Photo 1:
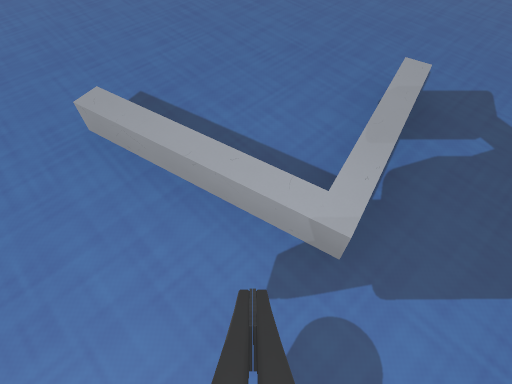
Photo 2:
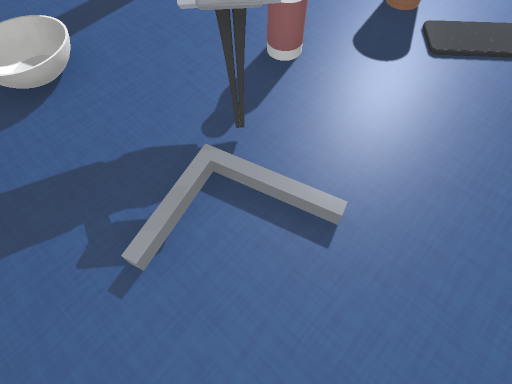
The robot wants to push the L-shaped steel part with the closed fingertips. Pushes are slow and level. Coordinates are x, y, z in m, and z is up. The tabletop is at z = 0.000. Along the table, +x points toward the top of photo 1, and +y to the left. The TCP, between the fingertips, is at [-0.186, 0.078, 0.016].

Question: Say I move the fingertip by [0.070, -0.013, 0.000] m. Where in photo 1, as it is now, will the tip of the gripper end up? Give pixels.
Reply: [279, 159]

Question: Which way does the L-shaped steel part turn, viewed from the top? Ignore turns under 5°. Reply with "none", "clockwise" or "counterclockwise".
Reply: none
